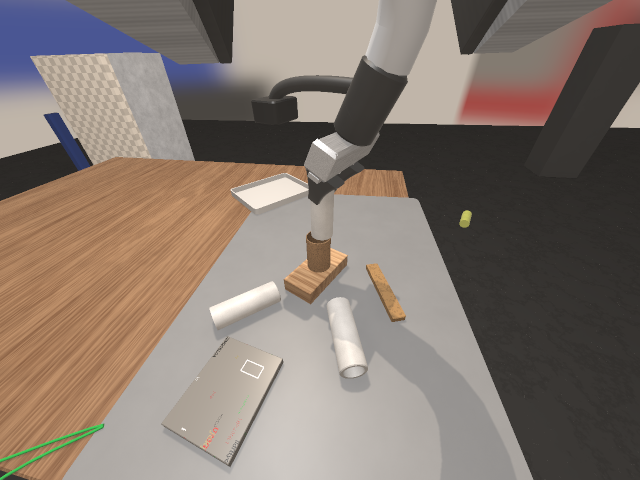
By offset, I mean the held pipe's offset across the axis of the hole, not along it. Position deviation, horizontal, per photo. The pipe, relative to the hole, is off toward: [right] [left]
Right
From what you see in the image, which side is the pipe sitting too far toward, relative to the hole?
The right
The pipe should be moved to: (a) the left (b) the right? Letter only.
a
